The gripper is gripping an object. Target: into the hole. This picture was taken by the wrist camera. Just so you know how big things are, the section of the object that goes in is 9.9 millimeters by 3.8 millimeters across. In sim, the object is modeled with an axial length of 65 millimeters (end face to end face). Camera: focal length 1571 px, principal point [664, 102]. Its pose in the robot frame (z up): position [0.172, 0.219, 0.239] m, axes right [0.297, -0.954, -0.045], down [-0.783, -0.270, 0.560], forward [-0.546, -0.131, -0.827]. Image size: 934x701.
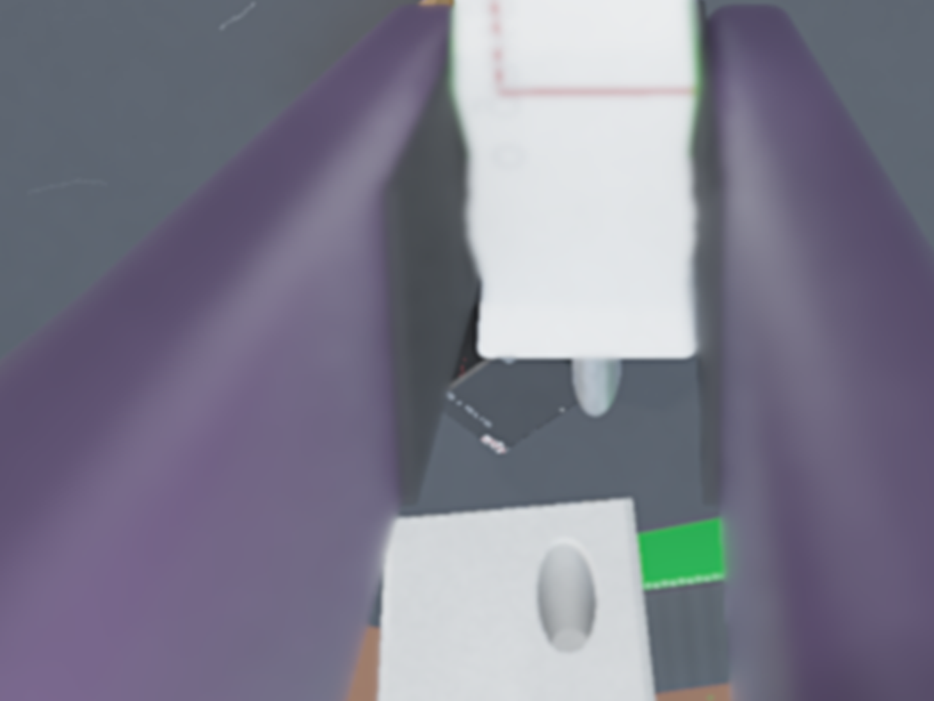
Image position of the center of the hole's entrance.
[566, 593]

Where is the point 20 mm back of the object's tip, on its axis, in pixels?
[589, 181]

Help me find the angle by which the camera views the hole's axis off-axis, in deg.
36

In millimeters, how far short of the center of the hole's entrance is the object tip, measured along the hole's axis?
20 mm

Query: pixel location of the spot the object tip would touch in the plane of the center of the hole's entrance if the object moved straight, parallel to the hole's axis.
[603, 531]

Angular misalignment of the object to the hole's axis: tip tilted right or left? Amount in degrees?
0°

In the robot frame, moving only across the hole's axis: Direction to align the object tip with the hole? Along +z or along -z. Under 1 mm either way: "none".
+z

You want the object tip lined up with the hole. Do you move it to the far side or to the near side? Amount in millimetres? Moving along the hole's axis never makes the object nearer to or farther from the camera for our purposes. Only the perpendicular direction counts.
6 mm to the near side

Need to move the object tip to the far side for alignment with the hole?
no

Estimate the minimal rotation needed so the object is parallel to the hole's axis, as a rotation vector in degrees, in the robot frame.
[0, 0, 0]

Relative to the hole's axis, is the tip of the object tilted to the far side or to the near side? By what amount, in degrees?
0°

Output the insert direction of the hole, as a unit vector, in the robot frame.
[-0.95, -0.30, -0.04]

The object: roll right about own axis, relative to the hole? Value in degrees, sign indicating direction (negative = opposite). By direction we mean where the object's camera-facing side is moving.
-6

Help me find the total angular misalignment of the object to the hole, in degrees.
0
